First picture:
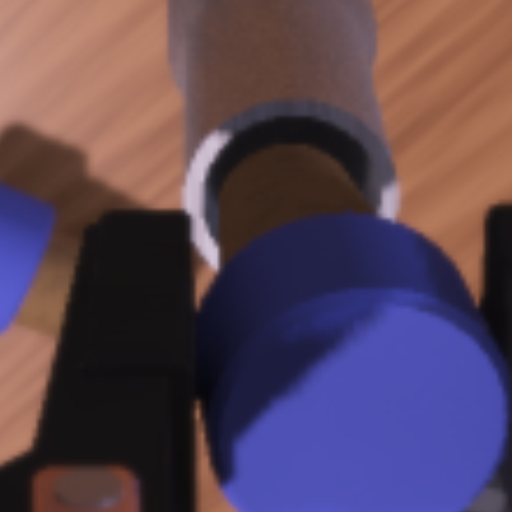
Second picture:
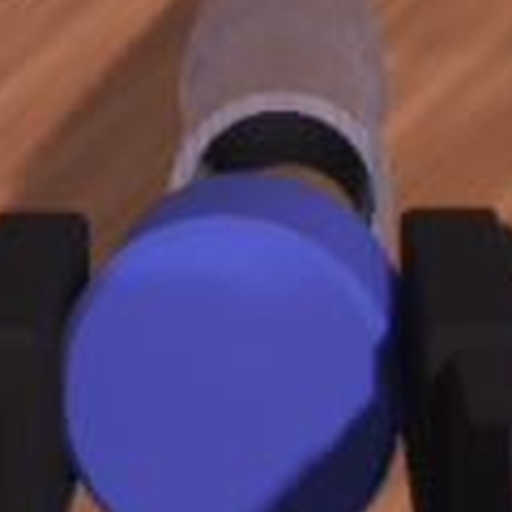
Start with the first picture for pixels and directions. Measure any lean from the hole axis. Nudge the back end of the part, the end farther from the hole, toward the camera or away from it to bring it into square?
Toward the camera
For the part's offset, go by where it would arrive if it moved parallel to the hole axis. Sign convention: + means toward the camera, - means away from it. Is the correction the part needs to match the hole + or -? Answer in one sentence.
The correction is -.
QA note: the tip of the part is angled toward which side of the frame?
Left
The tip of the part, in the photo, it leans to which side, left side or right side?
left
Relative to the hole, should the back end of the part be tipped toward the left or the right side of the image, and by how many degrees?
Toward the left side, 5.5 degrees
